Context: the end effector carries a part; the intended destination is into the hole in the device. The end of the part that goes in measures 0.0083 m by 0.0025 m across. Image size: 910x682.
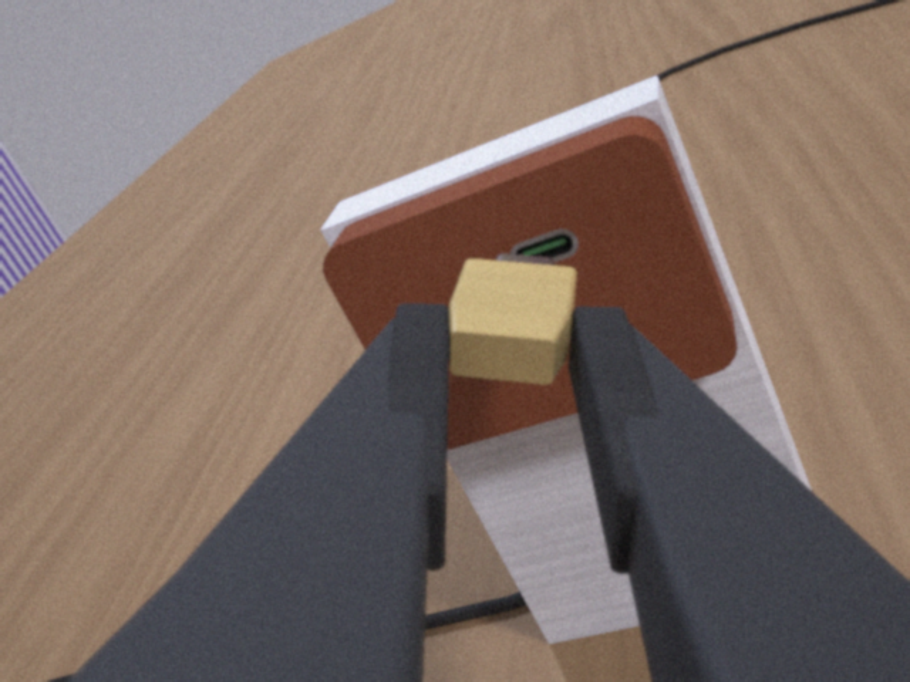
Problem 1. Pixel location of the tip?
(525,262)
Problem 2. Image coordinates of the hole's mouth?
(543,250)
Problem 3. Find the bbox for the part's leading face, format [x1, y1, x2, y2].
[496, 252, 555, 272]
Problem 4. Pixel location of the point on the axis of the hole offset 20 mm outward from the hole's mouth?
(529,314)
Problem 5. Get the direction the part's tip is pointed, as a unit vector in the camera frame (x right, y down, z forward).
[0.17, -0.50, 0.85]
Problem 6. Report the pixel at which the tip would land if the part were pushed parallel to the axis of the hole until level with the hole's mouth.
(533,230)
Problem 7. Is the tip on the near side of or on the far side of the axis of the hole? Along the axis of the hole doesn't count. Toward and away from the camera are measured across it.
Near side
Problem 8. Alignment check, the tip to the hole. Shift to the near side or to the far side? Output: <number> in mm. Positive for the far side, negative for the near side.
2.7
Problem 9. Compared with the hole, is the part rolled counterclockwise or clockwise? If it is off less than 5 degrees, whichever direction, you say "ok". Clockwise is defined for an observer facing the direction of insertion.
Clockwise
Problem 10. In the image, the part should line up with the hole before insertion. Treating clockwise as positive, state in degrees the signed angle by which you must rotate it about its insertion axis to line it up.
-26°
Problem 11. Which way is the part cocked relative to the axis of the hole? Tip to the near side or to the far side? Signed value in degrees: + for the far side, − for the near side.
0
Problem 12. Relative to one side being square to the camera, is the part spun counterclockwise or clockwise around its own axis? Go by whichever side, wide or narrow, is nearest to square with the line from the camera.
Counterclockwise
